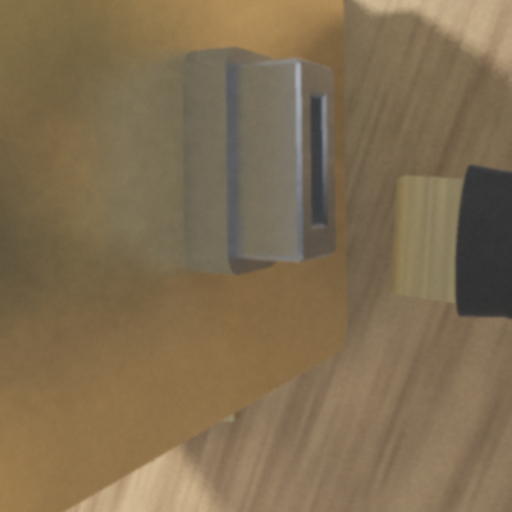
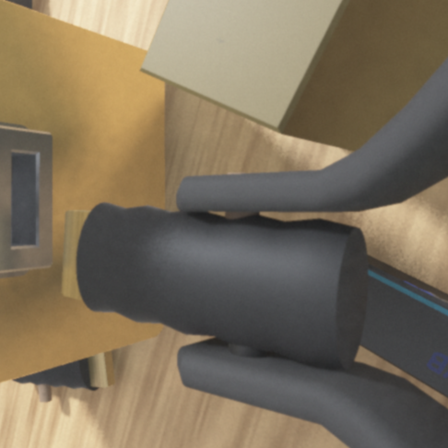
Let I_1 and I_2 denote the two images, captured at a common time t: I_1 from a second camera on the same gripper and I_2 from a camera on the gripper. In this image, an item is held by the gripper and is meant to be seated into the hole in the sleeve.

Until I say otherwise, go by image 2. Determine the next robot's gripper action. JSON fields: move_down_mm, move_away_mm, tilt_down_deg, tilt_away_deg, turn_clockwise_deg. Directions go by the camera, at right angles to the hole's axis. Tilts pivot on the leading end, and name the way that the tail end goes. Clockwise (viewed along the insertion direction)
{"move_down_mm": -8.2, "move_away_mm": -3.4, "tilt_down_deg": -4, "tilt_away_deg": 0, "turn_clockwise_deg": 0}
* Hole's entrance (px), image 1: (319,160)
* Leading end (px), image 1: (397,233)
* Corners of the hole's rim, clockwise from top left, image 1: (311,94), (325,97), (326,223), (312,226)
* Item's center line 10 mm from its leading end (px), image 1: (508,244)
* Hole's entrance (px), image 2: (25,199)
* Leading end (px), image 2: (70,252)
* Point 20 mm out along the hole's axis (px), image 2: (125,198)
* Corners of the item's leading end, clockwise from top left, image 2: (65,212), (80,212), (76,290), (61,293)
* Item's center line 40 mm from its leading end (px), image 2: (344,296)
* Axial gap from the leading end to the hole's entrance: 7.2 mm
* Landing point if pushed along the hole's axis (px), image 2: (38,249)
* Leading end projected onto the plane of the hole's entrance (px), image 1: (327,230)
